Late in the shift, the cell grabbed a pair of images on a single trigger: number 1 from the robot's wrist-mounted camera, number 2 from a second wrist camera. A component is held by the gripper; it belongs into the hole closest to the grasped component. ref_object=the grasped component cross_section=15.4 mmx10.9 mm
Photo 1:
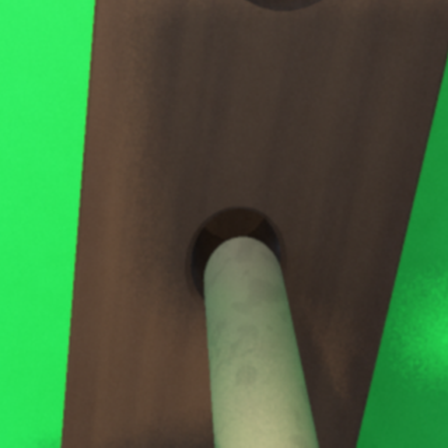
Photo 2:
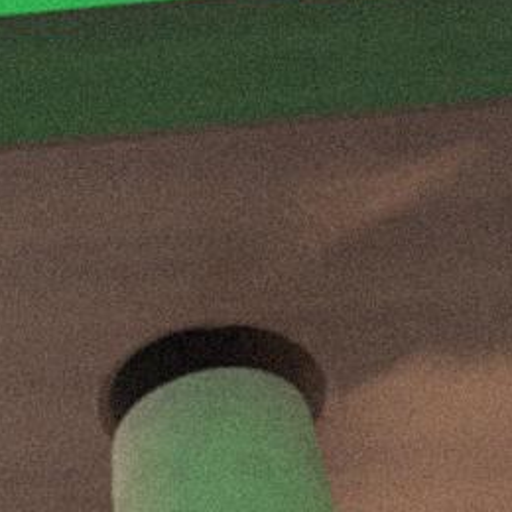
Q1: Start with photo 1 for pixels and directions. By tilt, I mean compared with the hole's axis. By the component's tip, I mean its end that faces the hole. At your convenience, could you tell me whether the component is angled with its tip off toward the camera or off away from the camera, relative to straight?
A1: Toward

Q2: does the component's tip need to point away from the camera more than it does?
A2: yes

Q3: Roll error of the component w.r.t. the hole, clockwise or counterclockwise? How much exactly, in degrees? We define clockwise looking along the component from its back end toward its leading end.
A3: Counterclockwise, 12°

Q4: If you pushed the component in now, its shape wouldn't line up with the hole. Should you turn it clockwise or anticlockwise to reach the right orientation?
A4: Turn it clockwise.

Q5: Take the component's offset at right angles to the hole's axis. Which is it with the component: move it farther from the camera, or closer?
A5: Move it farther from the camera, 0.6 mm.

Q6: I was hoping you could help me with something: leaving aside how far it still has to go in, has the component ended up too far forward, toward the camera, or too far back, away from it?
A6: forward

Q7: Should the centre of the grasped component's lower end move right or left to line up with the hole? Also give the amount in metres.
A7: Left, 0.0010 m

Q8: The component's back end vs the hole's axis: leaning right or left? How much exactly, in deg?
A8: Right, 3°
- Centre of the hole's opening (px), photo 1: (235, 264)
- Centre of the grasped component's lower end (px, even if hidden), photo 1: (242, 280)
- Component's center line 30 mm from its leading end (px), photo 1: (265, 444)
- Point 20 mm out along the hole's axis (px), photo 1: (238, 350)
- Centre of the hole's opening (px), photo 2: (218, 402)
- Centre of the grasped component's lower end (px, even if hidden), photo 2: (210, 430)
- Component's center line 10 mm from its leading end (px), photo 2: (220, 502)
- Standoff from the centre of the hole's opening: 0.0051 m
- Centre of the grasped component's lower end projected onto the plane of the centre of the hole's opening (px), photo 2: (207, 393)
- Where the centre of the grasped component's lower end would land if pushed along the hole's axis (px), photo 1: (242, 261)

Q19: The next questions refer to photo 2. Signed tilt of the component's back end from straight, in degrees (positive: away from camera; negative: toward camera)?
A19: -4°

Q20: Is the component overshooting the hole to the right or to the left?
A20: left

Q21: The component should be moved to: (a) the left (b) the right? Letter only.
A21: b
